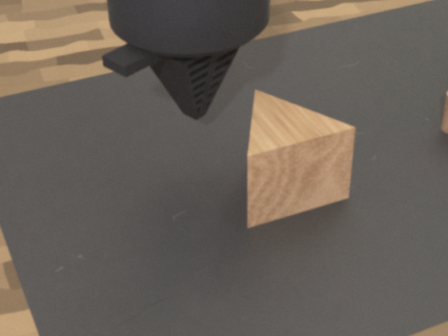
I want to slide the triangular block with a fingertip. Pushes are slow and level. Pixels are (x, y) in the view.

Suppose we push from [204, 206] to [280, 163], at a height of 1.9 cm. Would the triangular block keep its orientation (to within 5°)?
No
